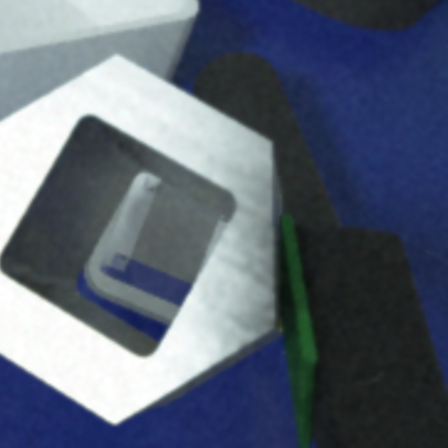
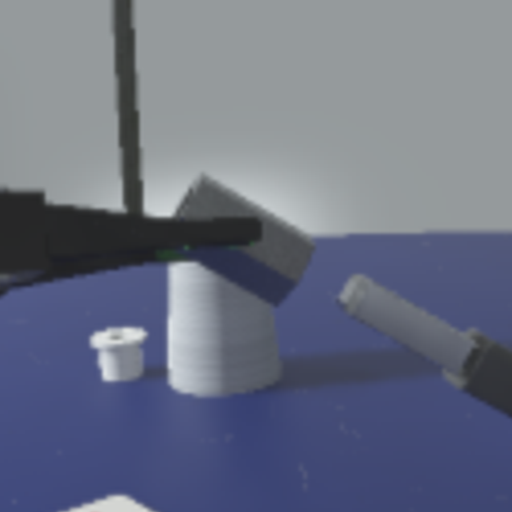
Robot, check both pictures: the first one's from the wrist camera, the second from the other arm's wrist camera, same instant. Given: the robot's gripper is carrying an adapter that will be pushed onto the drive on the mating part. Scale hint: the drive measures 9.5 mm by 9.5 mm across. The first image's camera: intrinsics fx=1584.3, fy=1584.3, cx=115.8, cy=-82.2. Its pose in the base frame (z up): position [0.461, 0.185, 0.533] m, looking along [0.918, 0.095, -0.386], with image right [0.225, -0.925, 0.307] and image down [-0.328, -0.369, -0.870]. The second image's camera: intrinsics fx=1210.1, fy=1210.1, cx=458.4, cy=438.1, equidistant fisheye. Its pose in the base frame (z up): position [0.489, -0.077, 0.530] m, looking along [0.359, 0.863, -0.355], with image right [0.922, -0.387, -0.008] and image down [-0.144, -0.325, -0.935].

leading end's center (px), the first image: (165, 263)
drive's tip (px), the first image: (174, 238)
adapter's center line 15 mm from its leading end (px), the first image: (144, 250)
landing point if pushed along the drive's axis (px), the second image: (342, 298)
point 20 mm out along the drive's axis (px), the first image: (181, 232)
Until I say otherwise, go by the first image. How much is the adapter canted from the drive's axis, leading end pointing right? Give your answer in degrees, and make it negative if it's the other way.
6
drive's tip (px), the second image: (347, 290)
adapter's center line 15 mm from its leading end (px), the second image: (238, 239)
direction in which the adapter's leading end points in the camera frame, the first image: [0.12, 0.26, 0.96]
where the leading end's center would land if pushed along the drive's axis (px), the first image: (162, 264)
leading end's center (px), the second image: (294, 272)
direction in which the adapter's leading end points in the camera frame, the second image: [0.81, 0.44, 0.39]
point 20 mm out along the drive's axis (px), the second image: (276, 250)
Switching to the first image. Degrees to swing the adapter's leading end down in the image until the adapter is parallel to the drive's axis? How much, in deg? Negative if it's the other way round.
-3
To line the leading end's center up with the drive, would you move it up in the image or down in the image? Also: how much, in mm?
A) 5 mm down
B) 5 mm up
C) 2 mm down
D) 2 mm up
D
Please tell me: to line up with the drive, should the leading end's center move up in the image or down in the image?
up
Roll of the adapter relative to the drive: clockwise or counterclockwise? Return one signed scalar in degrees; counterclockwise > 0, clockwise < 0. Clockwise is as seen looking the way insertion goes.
-8
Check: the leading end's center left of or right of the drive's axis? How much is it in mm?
left, 1 mm
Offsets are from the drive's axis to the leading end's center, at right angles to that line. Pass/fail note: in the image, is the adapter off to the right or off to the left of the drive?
Off to the left
